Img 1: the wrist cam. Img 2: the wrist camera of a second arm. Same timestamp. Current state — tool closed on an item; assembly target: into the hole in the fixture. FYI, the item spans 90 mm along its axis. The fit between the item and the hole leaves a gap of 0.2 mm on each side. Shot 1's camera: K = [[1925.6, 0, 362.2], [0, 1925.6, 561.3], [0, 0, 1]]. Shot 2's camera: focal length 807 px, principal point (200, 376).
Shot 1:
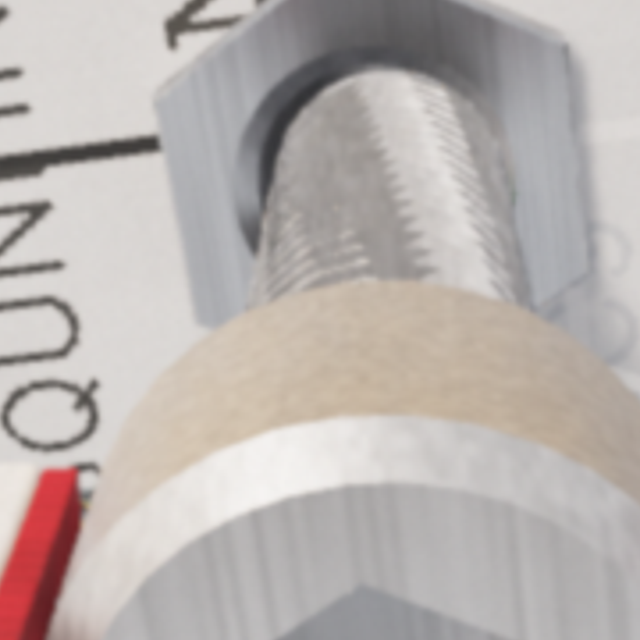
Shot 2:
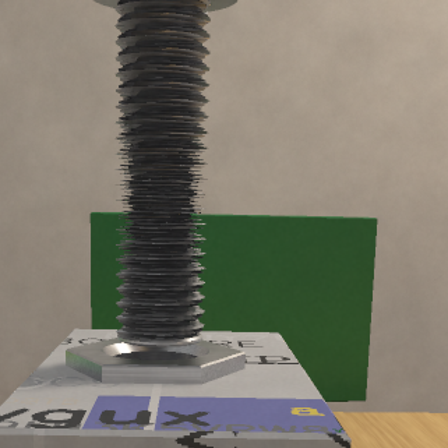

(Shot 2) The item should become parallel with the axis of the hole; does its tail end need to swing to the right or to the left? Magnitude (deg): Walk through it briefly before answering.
Tip at (160, 340)
50 mm back along its center line: (162, 106)
If it were straight, that would be at (162, 106)
The difference has a component of 0.2 px to the left
At about 4.75 px/mm, that's 0.2 / 4.75 = 0.0 mm
Its tail end leans asin(0.0 / 50) = 0° that way
Answer: 0°

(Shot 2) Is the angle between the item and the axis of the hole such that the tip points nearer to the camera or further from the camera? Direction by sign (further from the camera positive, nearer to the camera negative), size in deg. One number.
0

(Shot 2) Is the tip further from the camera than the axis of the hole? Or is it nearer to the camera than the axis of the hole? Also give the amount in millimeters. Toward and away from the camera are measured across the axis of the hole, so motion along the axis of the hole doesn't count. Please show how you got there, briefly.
Shot 2: tip at (160, 340), hole at (155, 350)
Shot 1: tip at (389, 183), hole at (374, 189)
Let g be the gap along the axis, d the offset away from shot 2's camera, and s the offset to the right in shot 2
s ≈ 1.0 mm
In shot 2 it looks 2.3 mm out along the axis: 0.98 g + 0.18 d = 2.3
In shot 1 it looks 1.2 mm across the axis (right is positive): -0.98 d - 0.22 s = 1.2
Solving: g = 2.6 mm, d = -1.4 mm
Answer: Nearer, 1.4 mm

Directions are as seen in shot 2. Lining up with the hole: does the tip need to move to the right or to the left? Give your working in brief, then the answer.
Tip at (160, 340), hole at (155, 350)
Gap along the axis ≈ 2.6 mm
Pushed straight in, it lands at (160, 351)
Its miss has a component of 4.4 px to the right
Scale that way ≈ 4.44 px/mm
Offset = 4.4 / 4.44 = 1.0 mm
Answer: Left
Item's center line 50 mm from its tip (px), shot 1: (388, 409)
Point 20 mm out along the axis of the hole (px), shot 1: (371, 262)
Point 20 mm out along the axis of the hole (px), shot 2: (156, 261)
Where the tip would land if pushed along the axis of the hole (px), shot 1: (389, 175)

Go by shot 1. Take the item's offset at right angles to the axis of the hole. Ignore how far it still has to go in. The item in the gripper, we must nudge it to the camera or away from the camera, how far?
Away from the camera, 1.3 mm.

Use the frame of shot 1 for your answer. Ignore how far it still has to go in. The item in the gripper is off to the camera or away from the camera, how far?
To the camera, 1.3 mm.

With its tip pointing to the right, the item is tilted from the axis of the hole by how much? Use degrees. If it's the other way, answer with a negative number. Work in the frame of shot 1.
0
